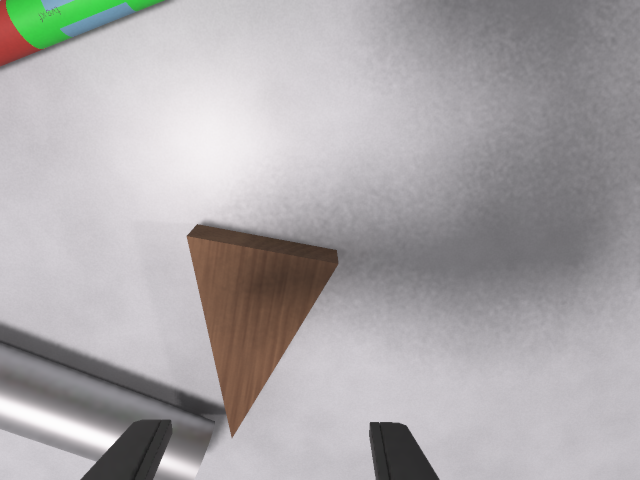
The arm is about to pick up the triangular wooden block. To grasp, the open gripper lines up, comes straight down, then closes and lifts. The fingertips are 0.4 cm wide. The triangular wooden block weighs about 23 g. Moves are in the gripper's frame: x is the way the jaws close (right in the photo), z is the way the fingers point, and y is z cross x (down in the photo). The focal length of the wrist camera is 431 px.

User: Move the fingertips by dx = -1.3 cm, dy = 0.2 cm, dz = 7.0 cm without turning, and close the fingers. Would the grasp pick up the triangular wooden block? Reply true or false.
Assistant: true

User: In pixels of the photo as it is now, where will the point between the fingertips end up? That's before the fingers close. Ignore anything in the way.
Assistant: [257, 304]

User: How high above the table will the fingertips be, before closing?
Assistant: 0.6 cm

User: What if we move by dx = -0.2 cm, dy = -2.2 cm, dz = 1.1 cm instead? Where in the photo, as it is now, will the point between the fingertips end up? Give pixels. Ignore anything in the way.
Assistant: [267, 328]

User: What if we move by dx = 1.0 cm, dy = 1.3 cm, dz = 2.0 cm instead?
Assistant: [311, 413]

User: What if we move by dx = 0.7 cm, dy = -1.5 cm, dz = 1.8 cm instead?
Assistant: [300, 338]

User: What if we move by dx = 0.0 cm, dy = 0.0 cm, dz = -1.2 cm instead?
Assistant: [266, 463]

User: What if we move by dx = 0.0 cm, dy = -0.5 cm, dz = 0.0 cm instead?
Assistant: [270, 410]
